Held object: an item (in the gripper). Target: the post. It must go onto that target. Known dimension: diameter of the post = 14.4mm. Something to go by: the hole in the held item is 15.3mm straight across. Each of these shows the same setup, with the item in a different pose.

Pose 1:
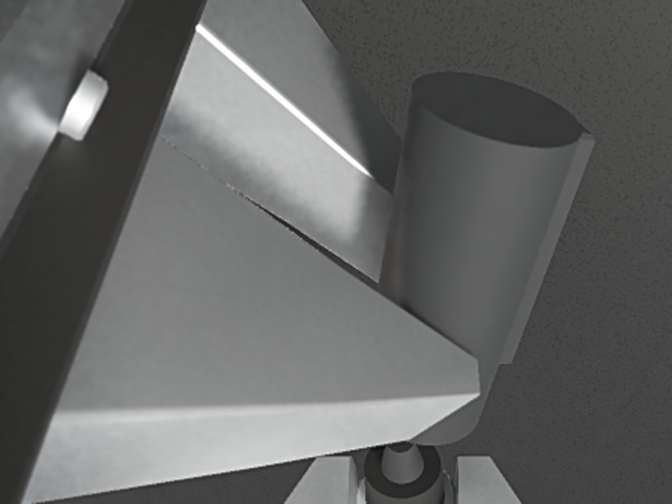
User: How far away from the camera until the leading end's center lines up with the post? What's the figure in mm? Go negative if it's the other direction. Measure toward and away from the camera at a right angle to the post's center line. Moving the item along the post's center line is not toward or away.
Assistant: -2.5
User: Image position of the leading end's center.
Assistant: (420,401)
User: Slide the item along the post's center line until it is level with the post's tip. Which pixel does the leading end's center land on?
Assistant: (421,427)

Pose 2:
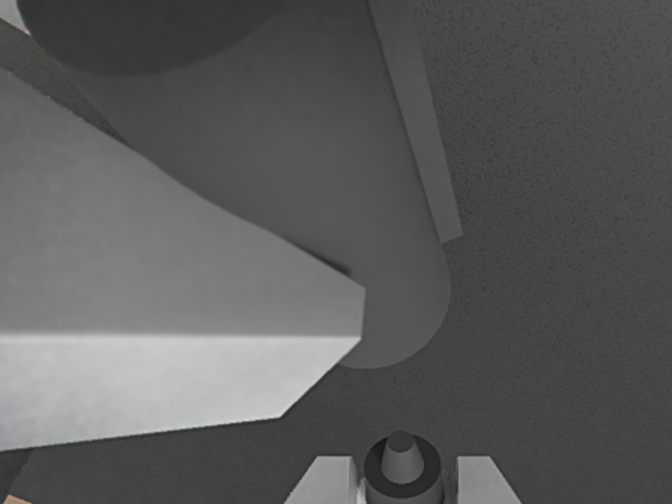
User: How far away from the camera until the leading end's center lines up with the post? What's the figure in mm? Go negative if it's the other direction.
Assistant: +0.9
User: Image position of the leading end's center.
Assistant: (373,294)
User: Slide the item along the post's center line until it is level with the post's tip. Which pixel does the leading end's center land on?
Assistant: (389,447)

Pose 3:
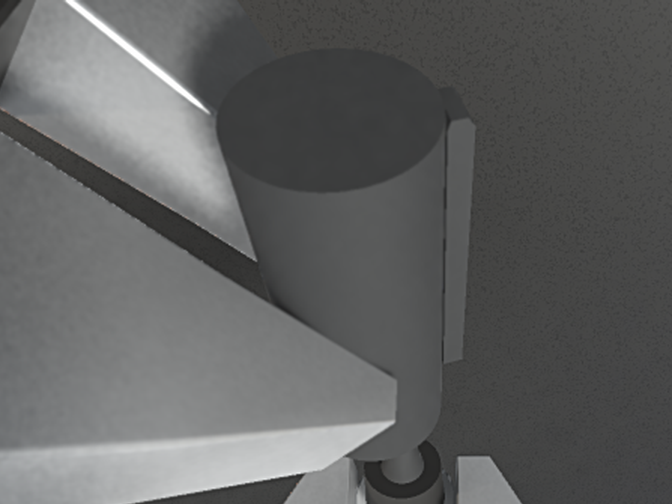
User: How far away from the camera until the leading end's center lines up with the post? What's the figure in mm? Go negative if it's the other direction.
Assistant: +2.5
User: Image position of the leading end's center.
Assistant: (374,403)
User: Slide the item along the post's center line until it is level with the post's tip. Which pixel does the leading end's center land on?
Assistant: (381,456)

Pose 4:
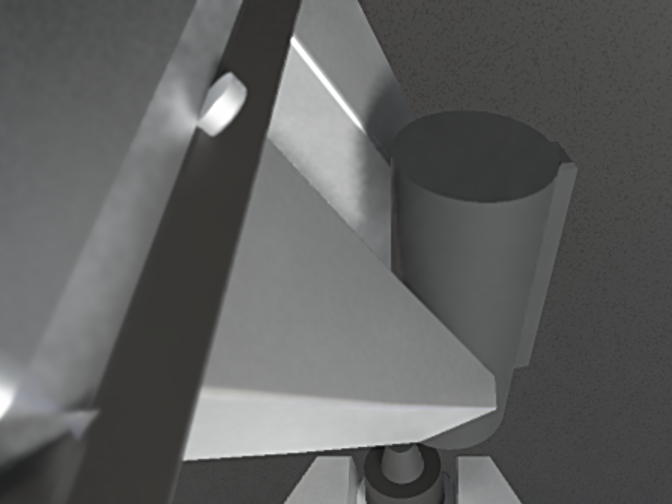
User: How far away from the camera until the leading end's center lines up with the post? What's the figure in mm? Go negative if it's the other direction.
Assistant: -6.5
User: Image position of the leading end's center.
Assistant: (447,404)
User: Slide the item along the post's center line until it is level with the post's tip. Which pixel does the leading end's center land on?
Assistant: (447,407)

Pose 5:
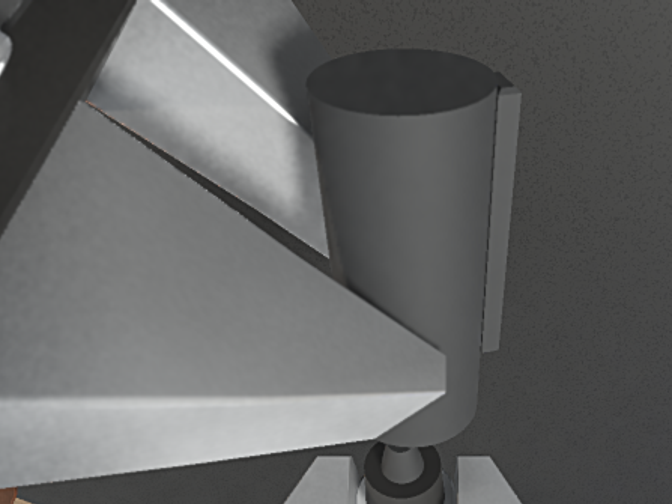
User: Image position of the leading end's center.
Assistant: (413,402)
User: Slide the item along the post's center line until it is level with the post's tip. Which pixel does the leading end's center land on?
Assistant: (415,441)

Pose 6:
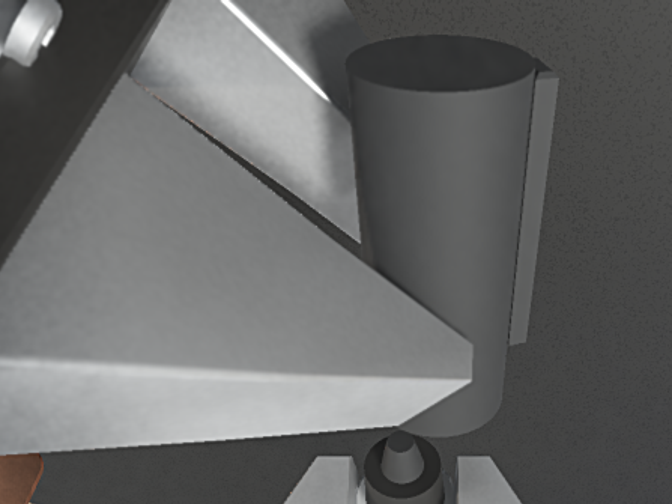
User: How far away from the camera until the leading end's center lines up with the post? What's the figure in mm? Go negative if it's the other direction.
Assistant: -0.5
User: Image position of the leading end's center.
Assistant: (438,393)
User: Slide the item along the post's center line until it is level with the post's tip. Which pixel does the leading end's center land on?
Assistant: (438,437)

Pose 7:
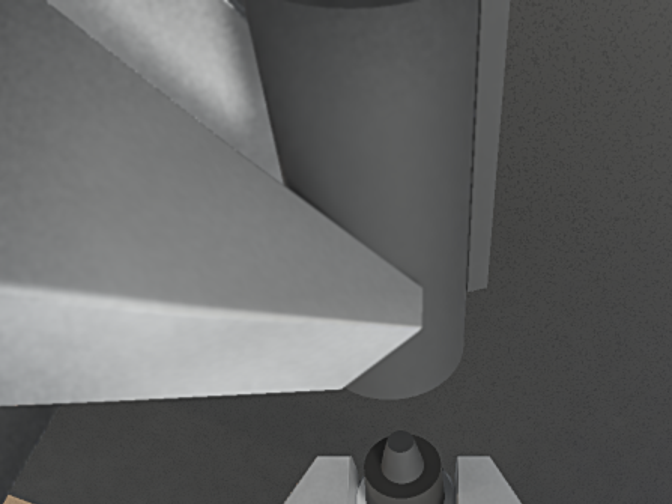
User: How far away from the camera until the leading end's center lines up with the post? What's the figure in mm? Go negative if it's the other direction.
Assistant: 0.0
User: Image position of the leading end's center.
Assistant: (392,345)
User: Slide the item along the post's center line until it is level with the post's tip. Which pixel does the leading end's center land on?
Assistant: (400,441)

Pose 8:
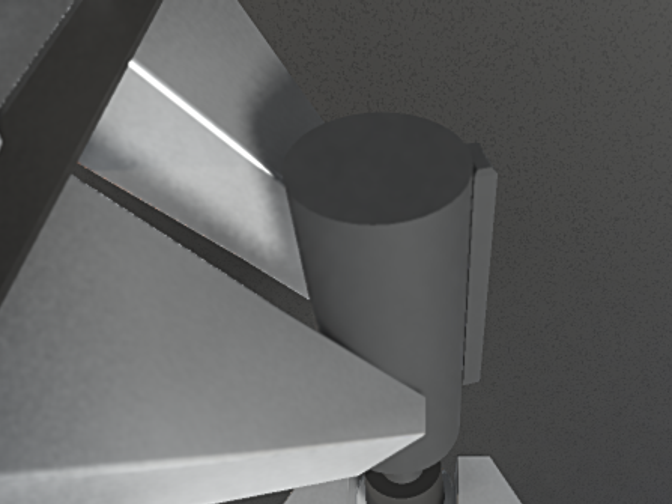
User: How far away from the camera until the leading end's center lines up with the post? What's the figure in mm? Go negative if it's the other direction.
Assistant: 0.0
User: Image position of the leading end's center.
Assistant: (398,423)
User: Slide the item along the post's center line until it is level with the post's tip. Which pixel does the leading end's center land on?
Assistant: (400,441)
